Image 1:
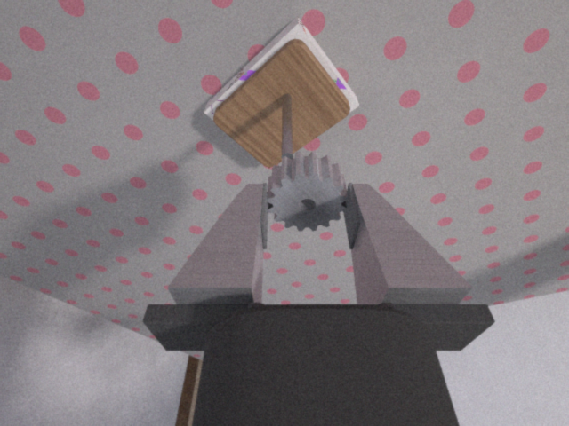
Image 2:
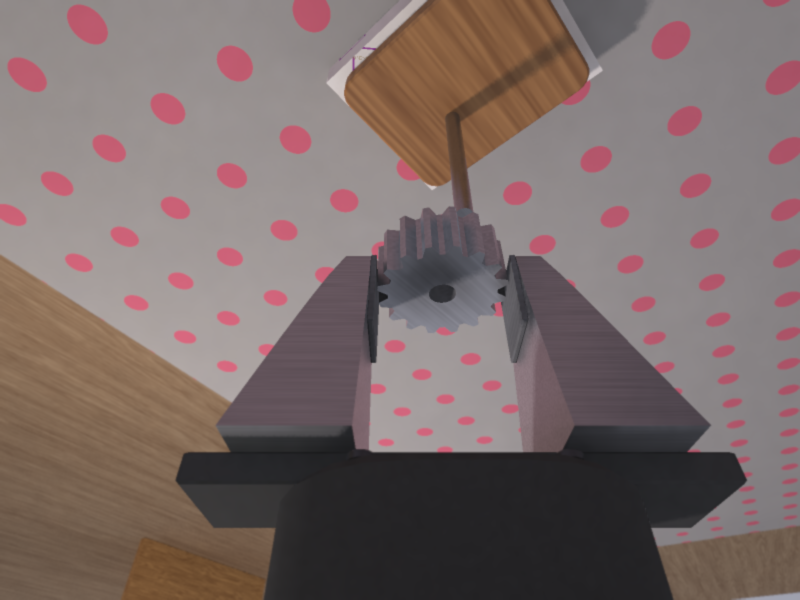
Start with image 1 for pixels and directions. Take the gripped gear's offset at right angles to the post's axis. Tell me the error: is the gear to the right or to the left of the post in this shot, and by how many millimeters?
To the right, 9 millimeters
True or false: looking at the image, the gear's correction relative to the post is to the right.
False
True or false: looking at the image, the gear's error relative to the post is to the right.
True
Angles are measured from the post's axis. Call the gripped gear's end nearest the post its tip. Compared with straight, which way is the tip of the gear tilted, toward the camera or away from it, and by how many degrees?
Away from the camera, 2°
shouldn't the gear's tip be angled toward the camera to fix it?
yes
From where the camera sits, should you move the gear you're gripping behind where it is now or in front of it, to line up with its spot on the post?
In front
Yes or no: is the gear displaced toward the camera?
No
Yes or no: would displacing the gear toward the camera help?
Yes
